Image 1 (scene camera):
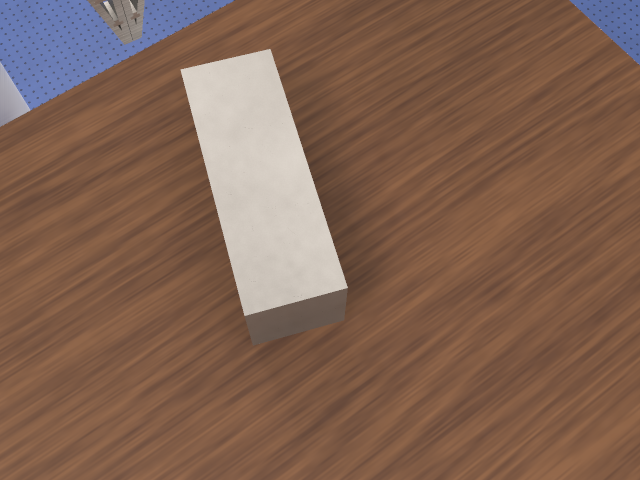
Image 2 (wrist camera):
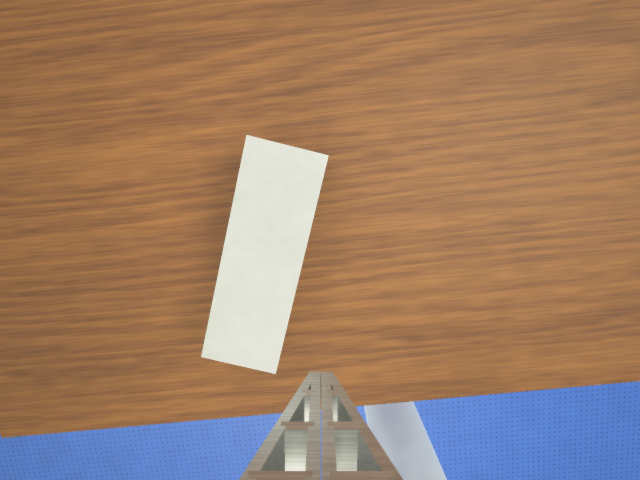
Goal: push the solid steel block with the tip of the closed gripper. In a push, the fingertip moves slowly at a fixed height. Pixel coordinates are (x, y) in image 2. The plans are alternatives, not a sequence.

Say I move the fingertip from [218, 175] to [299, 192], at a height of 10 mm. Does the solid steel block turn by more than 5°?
Yes

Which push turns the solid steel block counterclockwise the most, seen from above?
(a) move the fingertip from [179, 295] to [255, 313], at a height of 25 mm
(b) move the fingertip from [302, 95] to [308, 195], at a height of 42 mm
(a)

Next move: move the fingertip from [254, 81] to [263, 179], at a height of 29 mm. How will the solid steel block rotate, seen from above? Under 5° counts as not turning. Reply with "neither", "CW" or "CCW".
neither
